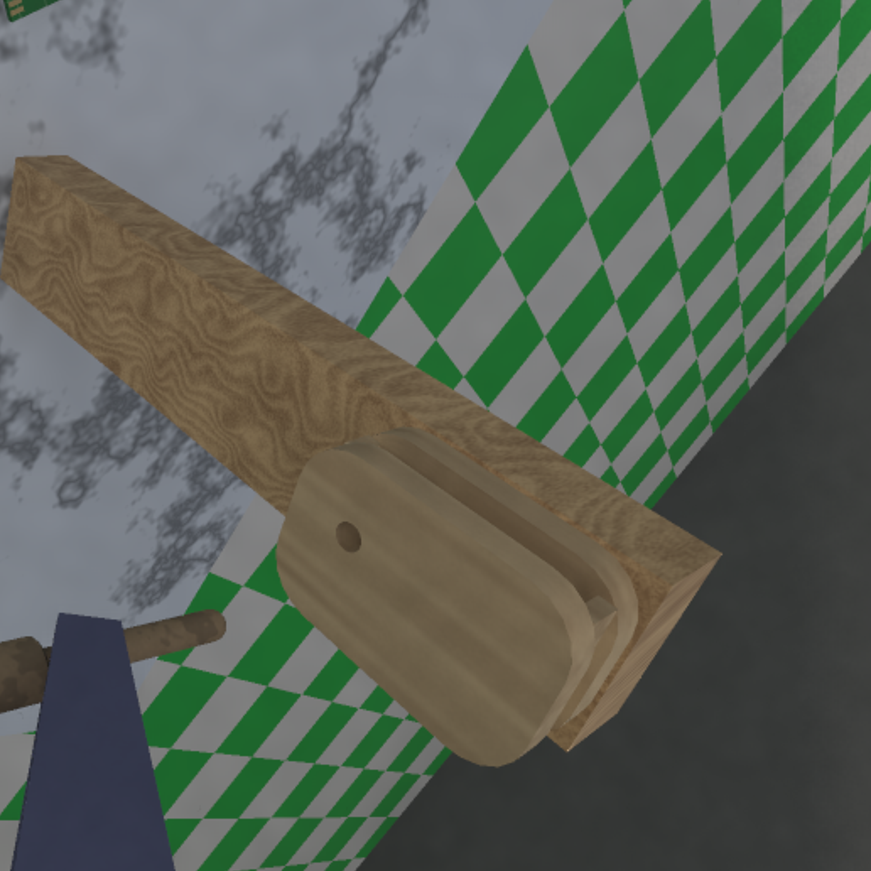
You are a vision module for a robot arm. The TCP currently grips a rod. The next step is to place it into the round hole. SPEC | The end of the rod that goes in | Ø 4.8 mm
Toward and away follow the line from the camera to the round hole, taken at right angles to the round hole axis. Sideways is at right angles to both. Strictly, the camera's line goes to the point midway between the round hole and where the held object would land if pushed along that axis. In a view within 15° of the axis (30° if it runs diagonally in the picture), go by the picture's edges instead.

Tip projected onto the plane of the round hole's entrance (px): (325, 577)
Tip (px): (222, 622)
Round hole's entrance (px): (348, 537)

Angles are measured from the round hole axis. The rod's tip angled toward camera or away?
toward

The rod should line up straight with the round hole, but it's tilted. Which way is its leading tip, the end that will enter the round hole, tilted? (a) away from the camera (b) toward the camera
b
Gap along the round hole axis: 24 mm
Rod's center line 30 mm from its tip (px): (47, 665)
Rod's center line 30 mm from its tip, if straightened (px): (59, 694)

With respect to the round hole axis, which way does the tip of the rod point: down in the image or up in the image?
Down

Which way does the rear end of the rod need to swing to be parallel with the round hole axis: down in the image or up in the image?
Down
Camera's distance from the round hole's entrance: 15.6 cm

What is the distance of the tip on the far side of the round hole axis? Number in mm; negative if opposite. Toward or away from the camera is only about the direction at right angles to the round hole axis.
9

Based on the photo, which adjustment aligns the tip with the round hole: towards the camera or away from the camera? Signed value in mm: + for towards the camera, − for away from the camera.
9
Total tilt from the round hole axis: 8°
